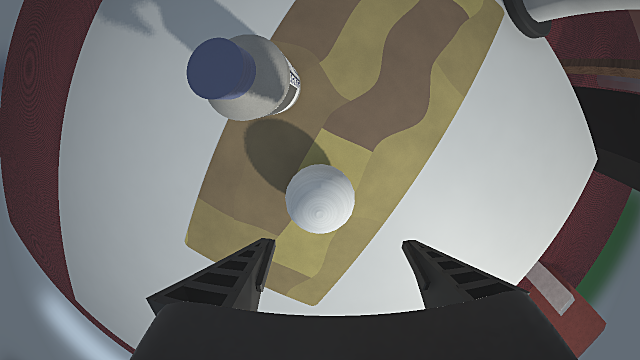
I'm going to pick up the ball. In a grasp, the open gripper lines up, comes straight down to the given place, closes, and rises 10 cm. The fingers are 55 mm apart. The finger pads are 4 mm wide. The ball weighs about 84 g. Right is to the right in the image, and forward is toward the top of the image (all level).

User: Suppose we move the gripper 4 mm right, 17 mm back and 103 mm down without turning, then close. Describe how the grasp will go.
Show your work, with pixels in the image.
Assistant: Open fingertips: (302, 191) and (366, 193)
Their height above the table: 48 mm
Way in: a finger hits the ball at (300, 197).
Answer: A finger hits the ball on the way in.

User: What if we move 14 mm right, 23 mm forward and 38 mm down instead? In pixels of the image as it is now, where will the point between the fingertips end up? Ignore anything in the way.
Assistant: (361, 167)

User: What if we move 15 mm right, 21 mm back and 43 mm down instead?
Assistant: (358, 233)

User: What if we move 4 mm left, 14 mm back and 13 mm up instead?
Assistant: (331, 289)
